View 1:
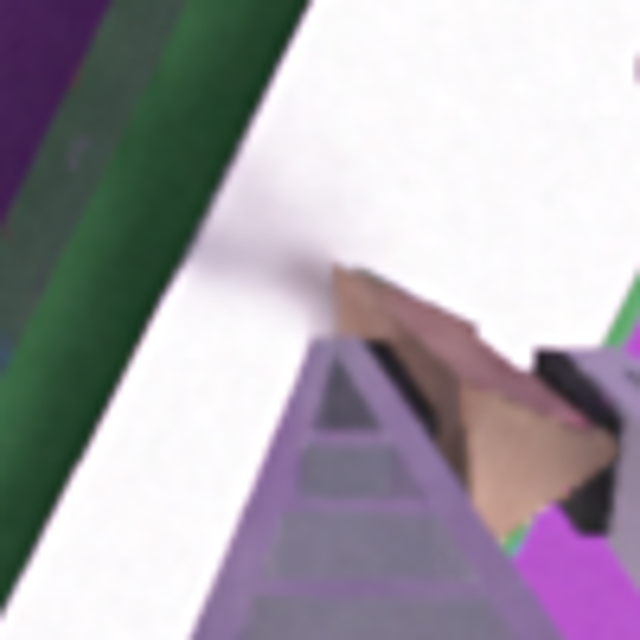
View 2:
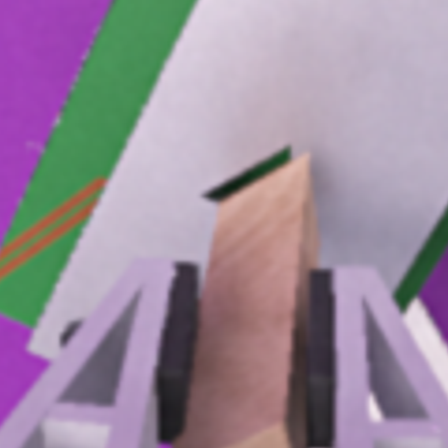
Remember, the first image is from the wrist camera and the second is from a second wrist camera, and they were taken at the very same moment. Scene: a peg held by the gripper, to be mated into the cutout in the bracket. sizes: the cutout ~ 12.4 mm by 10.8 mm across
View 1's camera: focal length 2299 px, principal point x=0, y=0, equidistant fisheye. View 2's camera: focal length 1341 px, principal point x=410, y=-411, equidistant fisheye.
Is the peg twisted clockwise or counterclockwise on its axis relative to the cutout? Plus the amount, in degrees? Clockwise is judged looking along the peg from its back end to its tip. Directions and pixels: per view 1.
1 degree counterclockwise

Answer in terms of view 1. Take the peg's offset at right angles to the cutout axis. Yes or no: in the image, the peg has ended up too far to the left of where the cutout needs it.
Yes

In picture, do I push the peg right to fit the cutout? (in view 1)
Yes

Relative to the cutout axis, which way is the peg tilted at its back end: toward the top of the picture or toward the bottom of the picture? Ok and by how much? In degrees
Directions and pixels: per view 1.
1 degree up

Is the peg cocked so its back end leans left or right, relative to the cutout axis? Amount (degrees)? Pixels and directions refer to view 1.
1 degree right
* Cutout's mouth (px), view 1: x=402, y=332
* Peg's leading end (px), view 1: x=378, y=326
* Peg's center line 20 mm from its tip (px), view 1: x=433, y=379
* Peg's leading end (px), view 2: x=282, y=200
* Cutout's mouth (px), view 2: x=263, y=193
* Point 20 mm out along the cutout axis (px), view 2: x=251, y=297
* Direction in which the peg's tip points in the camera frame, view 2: [-0.03, -0.10, 0.99]
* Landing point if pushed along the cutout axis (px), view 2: x=282, y=198
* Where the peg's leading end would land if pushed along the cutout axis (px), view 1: x=377, y=325
